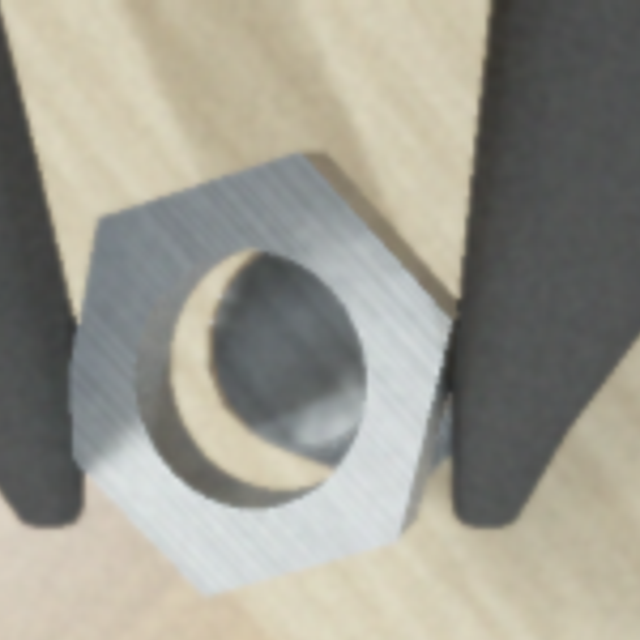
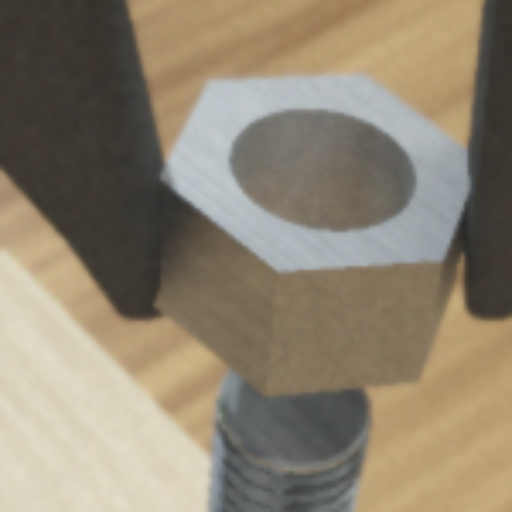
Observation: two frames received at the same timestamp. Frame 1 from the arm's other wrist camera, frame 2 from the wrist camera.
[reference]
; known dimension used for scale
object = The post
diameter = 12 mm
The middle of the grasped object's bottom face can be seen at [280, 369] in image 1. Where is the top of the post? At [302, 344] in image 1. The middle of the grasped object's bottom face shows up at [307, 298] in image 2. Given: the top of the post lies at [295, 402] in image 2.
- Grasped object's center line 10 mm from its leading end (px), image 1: [250, 382]
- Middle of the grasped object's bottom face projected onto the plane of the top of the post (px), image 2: [295, 380]
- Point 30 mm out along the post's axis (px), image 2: [343, 62]
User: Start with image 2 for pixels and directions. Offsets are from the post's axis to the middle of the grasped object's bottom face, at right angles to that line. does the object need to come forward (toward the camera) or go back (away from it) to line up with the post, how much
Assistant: forward, 2.0 mm
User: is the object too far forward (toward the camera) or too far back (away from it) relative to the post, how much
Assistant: too far back, 2.0 mm
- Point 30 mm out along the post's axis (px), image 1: [209, 280]
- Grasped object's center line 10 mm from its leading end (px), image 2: [323, 171]
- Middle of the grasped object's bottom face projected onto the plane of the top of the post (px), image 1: [302, 382]
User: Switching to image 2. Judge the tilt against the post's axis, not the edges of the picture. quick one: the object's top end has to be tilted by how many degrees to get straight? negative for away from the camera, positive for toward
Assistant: +8°
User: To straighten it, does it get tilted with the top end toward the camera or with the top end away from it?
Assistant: Top toward
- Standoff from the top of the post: 8.4 mm
